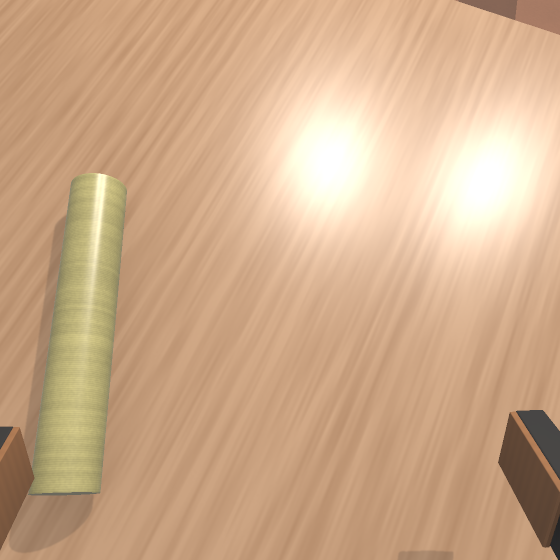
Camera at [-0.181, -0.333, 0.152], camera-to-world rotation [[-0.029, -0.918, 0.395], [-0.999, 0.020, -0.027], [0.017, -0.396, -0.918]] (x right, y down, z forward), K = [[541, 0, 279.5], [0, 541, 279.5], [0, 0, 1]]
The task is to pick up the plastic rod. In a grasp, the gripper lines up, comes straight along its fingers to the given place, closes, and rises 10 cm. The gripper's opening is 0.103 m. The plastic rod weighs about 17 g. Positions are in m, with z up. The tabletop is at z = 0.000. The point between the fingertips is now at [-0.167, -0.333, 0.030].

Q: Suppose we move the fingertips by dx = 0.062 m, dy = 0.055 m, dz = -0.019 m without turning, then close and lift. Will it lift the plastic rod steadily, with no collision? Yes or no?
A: Yes

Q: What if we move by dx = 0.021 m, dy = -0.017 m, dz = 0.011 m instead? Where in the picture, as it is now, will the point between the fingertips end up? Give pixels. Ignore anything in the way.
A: [346, 333]

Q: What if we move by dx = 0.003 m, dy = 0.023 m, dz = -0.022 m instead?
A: [178, 445]
